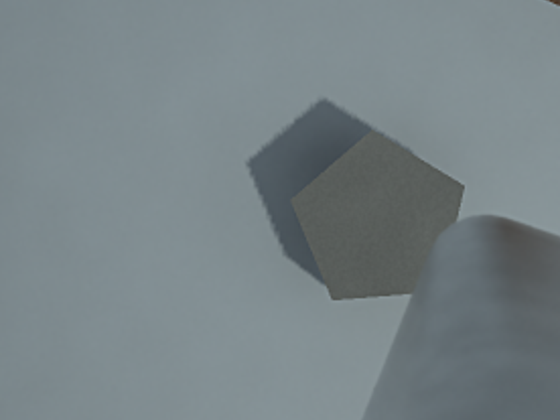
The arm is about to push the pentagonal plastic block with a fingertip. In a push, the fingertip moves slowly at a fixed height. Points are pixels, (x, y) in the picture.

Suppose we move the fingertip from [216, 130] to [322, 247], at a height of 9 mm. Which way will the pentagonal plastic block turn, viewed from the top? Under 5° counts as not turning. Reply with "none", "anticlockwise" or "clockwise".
anticlockwise
